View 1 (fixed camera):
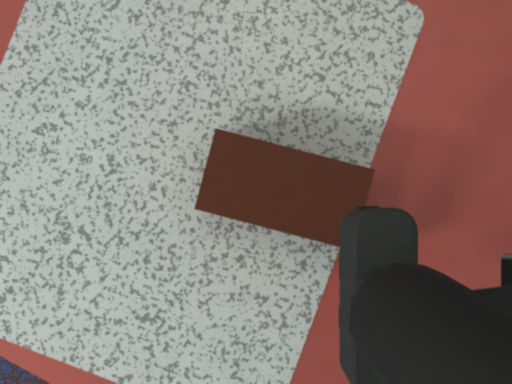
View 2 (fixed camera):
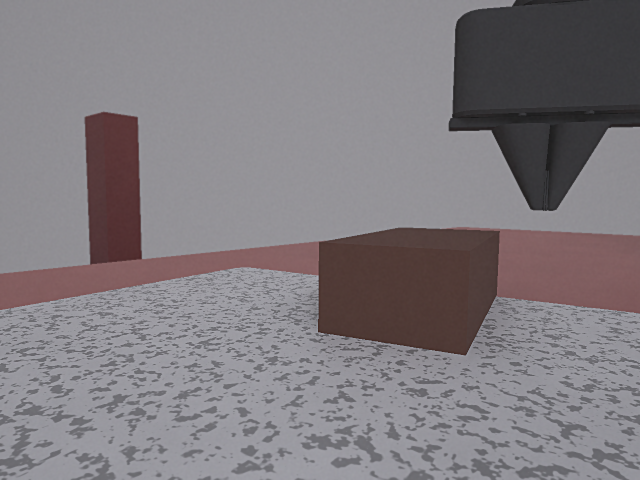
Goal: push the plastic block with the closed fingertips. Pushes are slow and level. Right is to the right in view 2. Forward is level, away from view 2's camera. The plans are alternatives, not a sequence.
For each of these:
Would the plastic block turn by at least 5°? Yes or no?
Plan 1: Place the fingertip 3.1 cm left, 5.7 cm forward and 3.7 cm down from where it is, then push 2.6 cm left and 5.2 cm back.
No
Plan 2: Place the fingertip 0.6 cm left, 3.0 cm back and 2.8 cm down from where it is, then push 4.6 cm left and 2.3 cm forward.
Yes
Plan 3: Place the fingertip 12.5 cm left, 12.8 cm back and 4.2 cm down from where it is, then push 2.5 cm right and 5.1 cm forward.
No
